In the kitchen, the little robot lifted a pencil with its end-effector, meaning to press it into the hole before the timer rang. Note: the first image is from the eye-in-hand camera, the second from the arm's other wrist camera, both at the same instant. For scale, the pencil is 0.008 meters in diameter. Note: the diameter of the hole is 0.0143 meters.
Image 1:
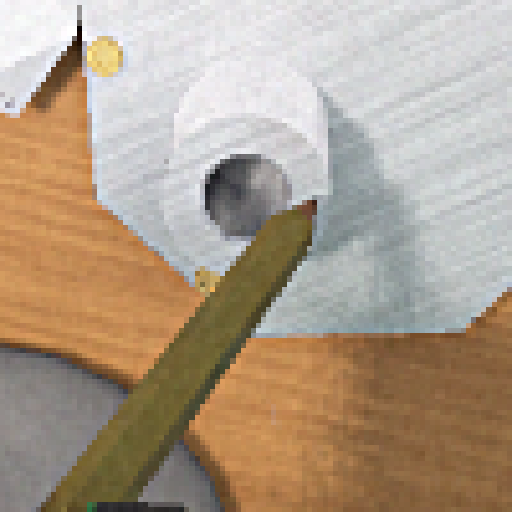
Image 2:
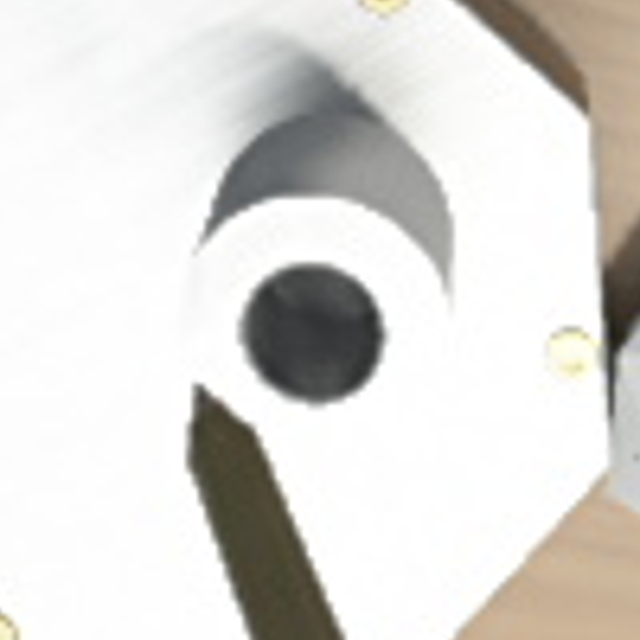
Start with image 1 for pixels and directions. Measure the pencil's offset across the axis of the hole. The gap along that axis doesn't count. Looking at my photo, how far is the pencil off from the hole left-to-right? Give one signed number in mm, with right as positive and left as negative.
+11.7 mm
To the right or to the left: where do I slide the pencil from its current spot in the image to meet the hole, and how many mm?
To the left, 11.7 mm
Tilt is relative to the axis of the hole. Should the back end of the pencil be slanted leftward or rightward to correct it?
It should be slanted rightward.
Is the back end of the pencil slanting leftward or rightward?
It slants leftward.
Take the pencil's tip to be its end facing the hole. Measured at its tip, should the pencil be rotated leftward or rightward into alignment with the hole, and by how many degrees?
Leftward, 12.2°
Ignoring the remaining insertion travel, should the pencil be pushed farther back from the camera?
Yes.
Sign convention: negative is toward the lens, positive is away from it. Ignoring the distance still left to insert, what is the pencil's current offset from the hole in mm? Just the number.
-2.7
